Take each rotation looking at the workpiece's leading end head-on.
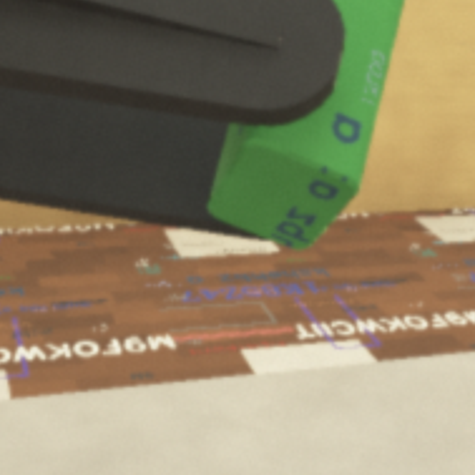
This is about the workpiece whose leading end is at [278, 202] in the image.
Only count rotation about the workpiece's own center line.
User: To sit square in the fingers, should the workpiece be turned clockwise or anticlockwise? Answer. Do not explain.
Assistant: anticlockwise
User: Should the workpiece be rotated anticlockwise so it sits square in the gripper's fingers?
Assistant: yes
